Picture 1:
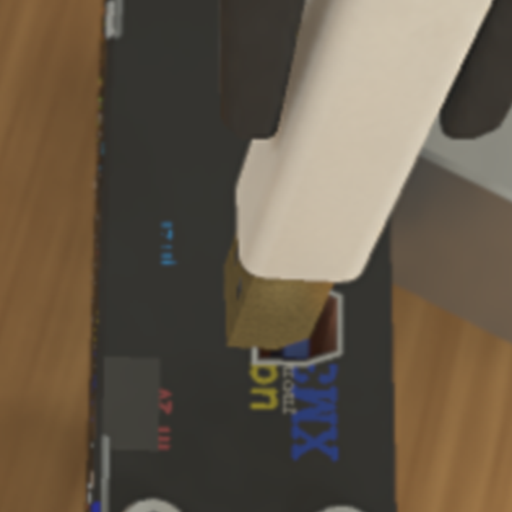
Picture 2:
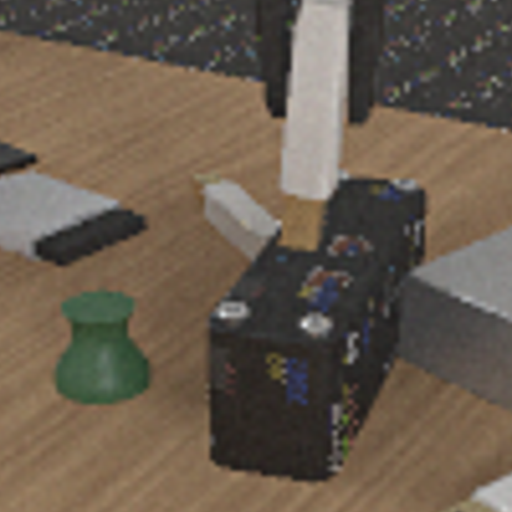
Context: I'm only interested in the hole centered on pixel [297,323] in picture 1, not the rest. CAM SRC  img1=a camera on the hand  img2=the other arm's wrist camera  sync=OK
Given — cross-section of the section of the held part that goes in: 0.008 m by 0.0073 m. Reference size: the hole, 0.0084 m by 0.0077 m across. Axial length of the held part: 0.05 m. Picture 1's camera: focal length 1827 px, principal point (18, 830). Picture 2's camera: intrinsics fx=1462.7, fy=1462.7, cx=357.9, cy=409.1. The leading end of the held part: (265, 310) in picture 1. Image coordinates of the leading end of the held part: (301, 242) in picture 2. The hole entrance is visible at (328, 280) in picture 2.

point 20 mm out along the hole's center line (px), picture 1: (331, 193)
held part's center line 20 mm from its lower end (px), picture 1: (323, 169)
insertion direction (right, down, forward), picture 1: [0.00, 0.28, 0.96]
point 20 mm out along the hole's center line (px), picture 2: (329, 192)
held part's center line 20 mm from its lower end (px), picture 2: (311, 151)
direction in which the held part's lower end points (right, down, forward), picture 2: [-0.12, 0.84, 0.52]
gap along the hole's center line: 10.5 mm
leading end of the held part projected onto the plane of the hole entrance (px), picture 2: (301, 288)
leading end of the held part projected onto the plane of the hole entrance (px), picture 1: (251, 372)

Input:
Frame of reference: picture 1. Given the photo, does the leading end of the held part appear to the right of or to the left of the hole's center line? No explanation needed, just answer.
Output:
left

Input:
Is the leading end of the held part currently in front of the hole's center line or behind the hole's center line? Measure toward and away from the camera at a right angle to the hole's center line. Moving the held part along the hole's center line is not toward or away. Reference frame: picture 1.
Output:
in front

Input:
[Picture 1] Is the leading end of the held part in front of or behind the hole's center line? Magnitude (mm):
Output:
6.2 mm in front

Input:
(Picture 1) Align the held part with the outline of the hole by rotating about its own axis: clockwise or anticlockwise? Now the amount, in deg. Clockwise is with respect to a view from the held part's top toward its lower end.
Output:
2 degrees clockwise

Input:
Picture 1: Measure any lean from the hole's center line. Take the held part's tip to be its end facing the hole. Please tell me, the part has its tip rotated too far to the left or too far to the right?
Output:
Too far to the left.

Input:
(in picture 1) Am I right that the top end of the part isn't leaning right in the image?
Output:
No
